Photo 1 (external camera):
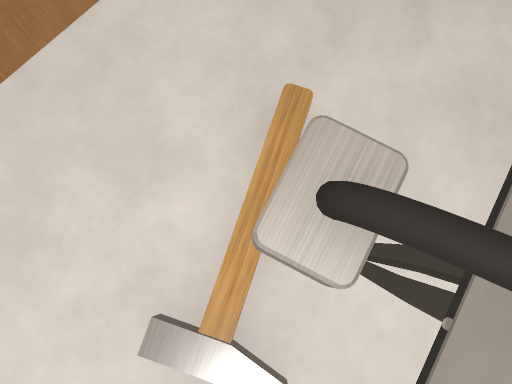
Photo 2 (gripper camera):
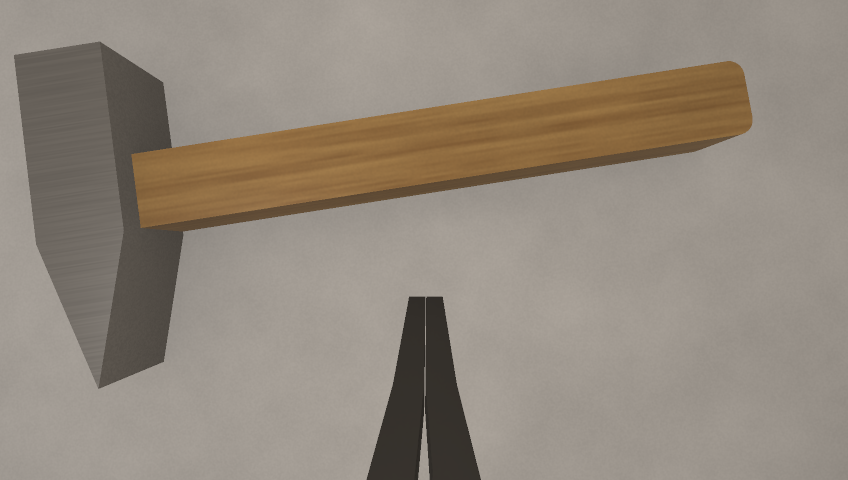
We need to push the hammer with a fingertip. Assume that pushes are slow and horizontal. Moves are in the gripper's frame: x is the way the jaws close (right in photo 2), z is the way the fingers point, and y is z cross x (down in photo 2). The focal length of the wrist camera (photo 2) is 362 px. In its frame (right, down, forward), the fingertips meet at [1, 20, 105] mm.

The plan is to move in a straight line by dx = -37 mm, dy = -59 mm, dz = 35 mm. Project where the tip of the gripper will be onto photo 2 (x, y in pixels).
[304, 76]

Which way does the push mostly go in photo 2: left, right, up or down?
up

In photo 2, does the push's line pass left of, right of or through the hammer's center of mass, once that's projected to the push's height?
Right of it

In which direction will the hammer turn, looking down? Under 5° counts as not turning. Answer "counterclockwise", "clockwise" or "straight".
counterclockwise

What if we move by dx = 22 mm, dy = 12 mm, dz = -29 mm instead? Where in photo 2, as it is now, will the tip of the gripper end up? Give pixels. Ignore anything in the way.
[518, 429]

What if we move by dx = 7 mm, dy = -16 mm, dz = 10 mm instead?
[451, 243]

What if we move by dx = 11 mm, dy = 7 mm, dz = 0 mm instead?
[460, 327]
